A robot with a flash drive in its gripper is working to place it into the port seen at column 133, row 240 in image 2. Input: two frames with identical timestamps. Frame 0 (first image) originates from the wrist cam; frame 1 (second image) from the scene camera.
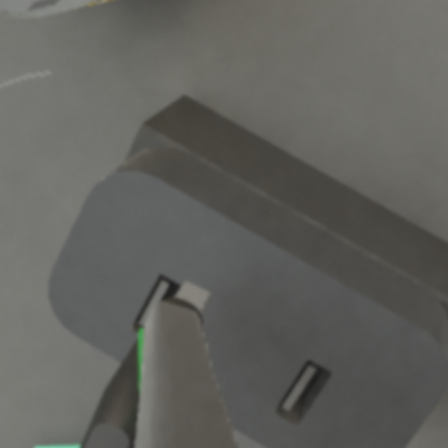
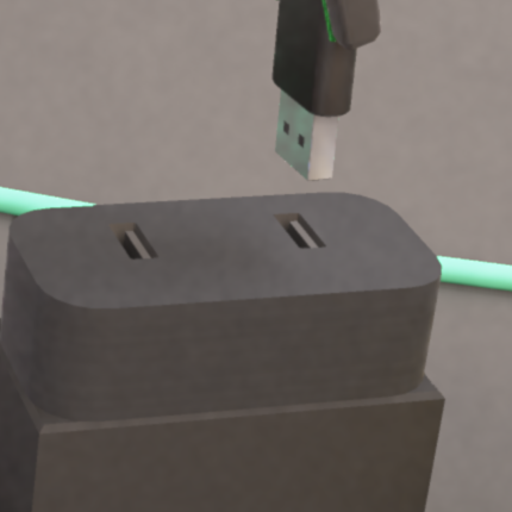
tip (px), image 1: (183, 317)
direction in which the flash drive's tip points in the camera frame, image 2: [-0.05, 0.93, 0.37]
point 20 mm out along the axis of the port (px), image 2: (145, 130)
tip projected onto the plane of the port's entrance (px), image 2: (289, 257)
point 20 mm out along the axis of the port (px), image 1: (286, 446)
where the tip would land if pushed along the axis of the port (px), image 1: (206, 282)
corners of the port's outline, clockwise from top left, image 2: (107, 223), (135, 222), (159, 257), (130, 259)
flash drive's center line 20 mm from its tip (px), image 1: (151, 374)

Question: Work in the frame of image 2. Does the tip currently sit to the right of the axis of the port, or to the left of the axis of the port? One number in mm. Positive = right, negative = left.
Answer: 25.7

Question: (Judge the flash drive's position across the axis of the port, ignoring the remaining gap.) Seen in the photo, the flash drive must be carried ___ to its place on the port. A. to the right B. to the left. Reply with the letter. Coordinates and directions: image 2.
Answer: B

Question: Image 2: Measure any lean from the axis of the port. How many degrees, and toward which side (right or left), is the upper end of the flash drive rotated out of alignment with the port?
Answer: 2° to the left

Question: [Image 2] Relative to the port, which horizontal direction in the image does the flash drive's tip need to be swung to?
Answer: Left
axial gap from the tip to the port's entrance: 16.8 mm

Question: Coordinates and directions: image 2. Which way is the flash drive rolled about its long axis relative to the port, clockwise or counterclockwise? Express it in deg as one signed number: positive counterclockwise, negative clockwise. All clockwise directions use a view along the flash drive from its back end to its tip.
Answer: 4

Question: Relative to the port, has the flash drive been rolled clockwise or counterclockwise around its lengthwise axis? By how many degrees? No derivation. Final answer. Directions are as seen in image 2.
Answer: counterclockwise, 4°

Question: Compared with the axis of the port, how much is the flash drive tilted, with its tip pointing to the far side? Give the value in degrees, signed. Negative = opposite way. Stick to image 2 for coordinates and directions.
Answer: -2

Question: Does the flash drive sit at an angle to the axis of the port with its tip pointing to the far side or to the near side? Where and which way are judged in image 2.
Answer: near side
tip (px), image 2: (303, 165)
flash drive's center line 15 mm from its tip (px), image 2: (311, 78)
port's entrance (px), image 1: (302, 393)

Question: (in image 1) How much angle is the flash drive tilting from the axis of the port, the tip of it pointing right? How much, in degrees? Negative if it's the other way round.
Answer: -1
